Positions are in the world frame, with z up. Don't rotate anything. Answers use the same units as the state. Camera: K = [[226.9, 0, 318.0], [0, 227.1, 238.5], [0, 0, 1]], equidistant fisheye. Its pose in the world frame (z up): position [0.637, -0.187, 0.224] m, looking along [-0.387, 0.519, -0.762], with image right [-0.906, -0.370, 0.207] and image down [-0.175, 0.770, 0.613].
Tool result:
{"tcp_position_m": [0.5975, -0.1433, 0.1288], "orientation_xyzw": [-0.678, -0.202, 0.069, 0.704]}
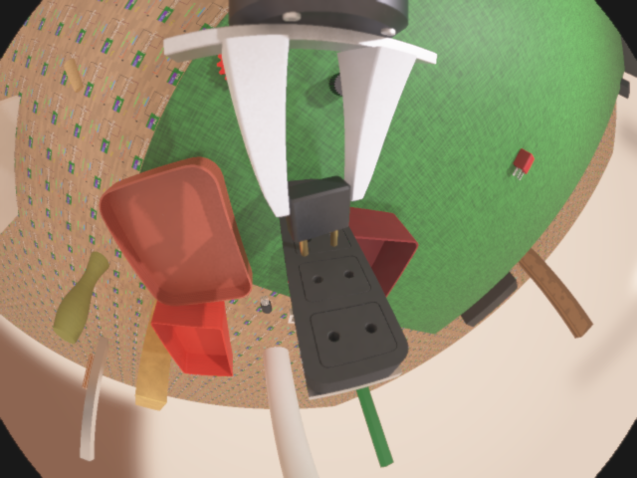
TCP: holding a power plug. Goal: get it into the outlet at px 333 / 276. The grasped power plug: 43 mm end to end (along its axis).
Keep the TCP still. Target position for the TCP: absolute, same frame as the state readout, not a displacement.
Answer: [0.5975, -0.1433, 0.1288]
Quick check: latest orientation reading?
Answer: [-0.678, -0.202, 0.069, 0.704]
